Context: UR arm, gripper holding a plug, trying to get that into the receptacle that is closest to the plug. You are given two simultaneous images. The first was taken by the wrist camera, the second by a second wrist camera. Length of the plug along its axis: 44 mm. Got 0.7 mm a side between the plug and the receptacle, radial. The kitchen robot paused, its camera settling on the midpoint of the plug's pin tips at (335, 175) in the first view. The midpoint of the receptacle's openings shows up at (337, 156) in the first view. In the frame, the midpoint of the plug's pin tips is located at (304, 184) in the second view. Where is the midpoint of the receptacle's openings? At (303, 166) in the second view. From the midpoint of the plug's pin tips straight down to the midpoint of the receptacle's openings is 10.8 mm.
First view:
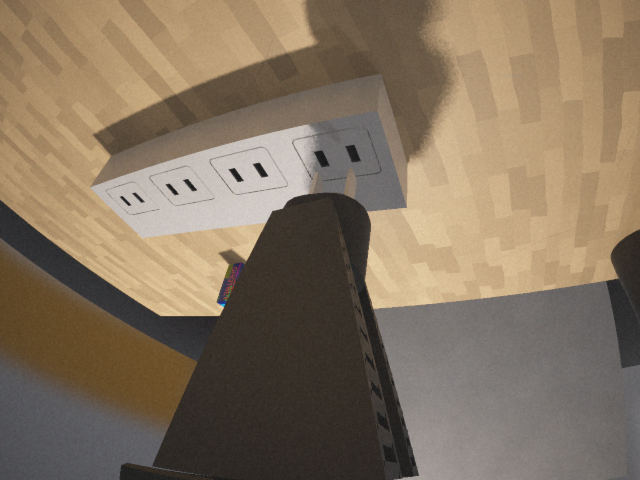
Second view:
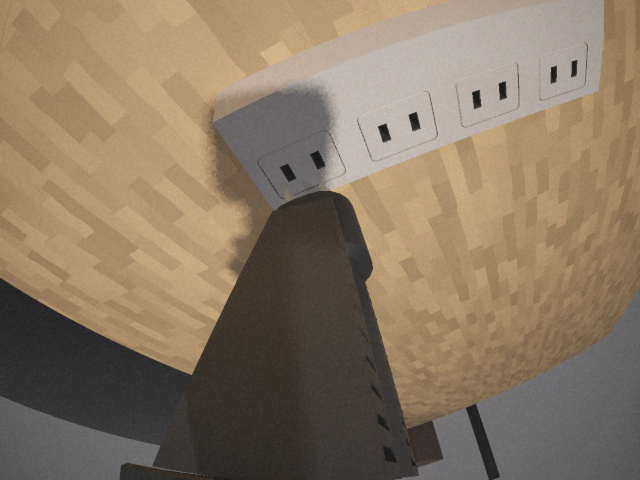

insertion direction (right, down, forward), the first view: [0.17, -0.81, 0.56]
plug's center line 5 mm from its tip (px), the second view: (306, 193)
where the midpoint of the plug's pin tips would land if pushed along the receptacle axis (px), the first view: (339, 156)
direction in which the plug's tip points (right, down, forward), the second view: [-0.17, -0.73, 0.66]
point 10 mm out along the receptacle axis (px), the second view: (306, 182)
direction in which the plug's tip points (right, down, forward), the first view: [0.17, -0.81, 0.56]

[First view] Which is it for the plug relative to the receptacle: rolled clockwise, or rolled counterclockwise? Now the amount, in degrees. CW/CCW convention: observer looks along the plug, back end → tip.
2° clockwise
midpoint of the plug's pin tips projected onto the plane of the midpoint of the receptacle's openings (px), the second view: (300, 167)
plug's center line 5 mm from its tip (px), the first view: (333, 185)
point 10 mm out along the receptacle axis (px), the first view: (333, 174)
